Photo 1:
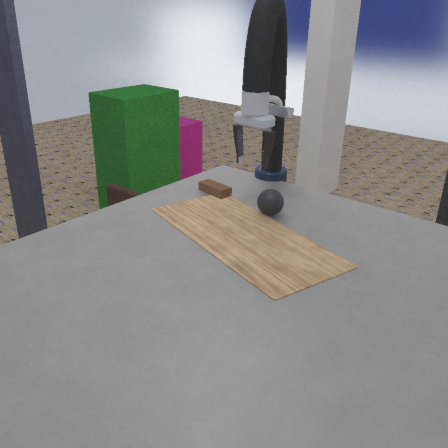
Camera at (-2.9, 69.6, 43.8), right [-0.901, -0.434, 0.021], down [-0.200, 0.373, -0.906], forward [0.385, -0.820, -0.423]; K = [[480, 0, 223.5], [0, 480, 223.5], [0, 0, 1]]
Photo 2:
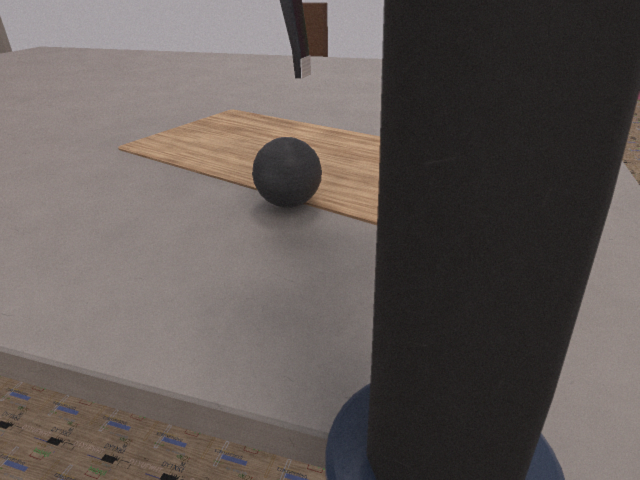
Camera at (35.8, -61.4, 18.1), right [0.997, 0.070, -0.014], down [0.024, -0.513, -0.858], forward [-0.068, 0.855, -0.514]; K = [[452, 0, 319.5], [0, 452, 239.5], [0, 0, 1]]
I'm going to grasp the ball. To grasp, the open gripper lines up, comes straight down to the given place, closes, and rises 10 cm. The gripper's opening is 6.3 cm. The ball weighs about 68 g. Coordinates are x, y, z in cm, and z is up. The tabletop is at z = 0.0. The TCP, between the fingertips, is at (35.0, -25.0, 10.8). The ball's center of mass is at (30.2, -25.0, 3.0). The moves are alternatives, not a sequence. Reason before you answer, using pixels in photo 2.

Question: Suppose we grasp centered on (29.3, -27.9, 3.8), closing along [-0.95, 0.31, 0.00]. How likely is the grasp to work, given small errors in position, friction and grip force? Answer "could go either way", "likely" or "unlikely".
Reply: Open fingertips: (237, 171) and (306, 181)
Their height above the table: 3.8 cm
Way in: clear.
The fingers overlap it by 1.2 cm from their tips.
They meet a corner or a slope.
That's too steep for friction to hold.
Answer: unlikely

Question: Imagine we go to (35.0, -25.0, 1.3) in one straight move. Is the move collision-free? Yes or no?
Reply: Path of the gripper's tip: (344, 78) to (342, 191)
Height above the table: 10.8 cm to 1.3 cm
After 5.1 cm, a finger hits the ball at (297, 140).
Answer: No
